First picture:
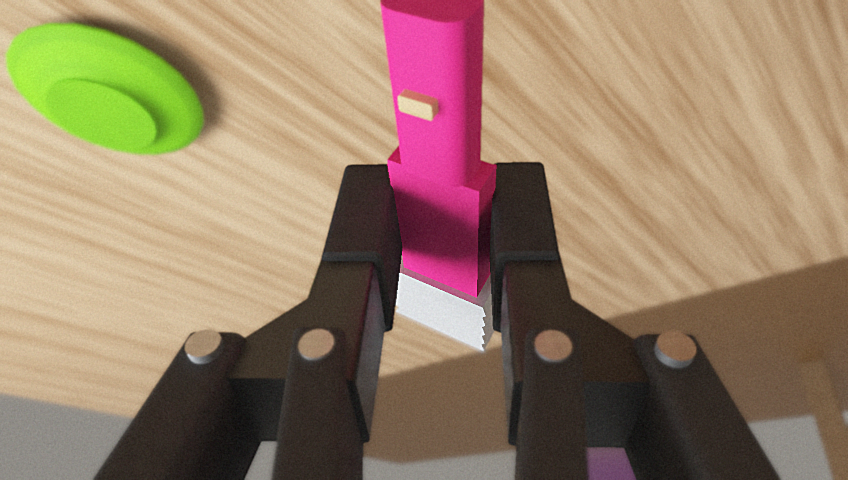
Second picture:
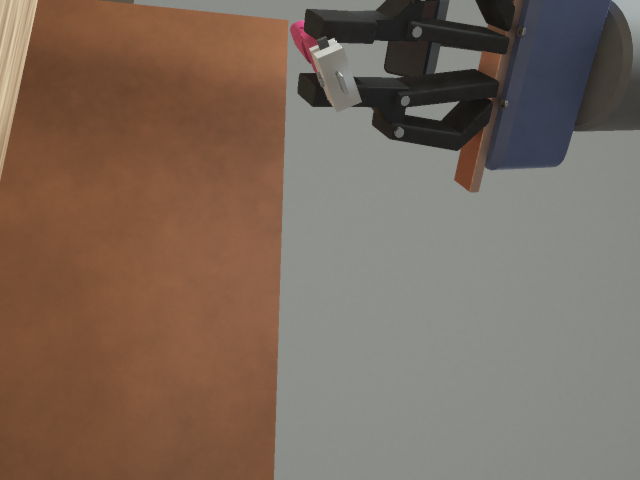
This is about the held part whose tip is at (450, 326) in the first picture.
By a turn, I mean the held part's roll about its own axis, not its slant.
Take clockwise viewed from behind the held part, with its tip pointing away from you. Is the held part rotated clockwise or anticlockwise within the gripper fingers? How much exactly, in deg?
26° clockwise
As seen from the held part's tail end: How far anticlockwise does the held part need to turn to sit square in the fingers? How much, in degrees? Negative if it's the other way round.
26
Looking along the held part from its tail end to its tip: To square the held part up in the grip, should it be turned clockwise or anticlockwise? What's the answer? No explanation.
anticlockwise
